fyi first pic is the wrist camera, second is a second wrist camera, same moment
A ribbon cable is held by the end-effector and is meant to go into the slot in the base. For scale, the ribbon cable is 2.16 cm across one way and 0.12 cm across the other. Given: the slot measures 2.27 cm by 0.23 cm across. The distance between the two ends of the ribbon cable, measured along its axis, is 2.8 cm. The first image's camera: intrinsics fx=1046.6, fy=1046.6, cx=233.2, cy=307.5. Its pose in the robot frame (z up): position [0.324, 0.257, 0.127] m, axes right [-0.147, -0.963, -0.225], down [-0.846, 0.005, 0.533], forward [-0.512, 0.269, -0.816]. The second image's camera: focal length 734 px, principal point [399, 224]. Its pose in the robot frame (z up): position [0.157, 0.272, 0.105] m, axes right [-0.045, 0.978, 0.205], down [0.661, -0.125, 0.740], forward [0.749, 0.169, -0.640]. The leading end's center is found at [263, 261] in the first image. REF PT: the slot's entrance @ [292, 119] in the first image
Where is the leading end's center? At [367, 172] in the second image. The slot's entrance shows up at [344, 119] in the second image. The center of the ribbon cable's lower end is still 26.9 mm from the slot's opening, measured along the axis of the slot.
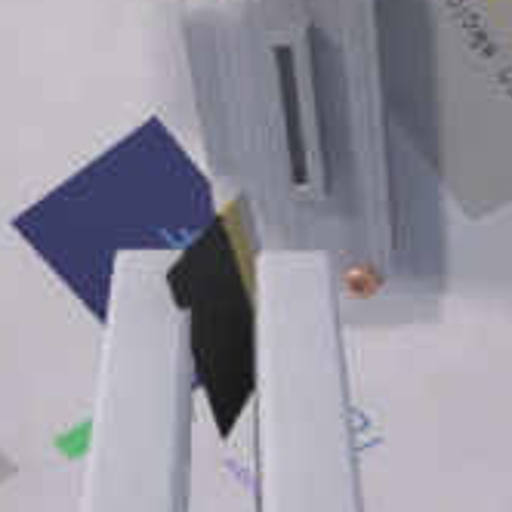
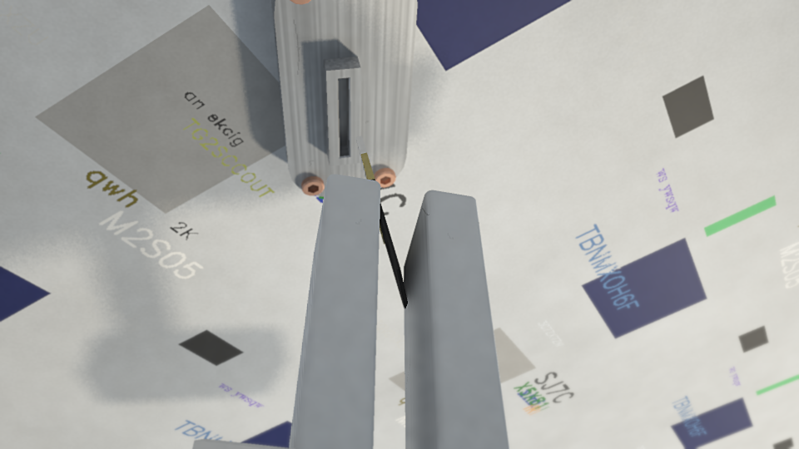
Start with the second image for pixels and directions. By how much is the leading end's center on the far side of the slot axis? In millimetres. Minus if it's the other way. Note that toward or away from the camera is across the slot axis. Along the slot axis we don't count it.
-9.5
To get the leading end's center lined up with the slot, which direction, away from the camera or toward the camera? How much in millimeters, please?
Away, 9.5 mm
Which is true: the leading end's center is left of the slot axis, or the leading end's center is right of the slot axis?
Right
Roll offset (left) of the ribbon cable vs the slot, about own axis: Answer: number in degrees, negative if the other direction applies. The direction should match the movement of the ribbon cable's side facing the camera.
10
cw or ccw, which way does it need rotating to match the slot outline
cw
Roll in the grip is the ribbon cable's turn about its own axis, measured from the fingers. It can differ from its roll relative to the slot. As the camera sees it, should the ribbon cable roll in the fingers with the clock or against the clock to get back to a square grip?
with the clock
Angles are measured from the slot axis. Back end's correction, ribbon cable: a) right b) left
b
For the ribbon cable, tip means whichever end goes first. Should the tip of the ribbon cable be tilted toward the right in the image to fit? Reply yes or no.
yes
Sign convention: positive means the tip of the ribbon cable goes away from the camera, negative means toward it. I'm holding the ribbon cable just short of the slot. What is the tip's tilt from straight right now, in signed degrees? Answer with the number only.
-7
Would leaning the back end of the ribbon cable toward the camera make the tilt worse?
No
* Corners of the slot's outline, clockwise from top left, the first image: [275, 47], [290, 46], [307, 186], [293, 186]
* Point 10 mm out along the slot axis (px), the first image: [280, 146]
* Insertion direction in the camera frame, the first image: [0.22, -0.53, 0.82]
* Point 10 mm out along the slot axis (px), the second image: [351, 150]
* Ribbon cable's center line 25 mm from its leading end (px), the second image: [400, 282]
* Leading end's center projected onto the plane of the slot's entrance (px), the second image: [345, 85]
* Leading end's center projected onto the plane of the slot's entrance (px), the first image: [297, 177]
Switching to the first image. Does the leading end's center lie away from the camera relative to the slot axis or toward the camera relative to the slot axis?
Away
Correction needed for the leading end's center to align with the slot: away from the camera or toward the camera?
Toward
